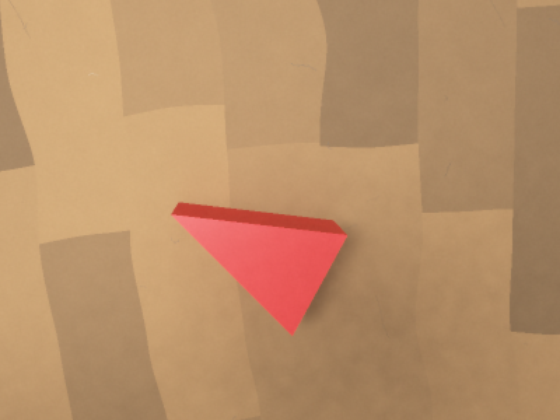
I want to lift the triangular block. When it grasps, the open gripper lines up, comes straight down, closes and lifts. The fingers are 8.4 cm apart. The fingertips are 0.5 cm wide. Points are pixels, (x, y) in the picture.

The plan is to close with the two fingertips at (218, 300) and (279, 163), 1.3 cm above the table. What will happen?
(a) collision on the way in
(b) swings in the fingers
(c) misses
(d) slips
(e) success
e
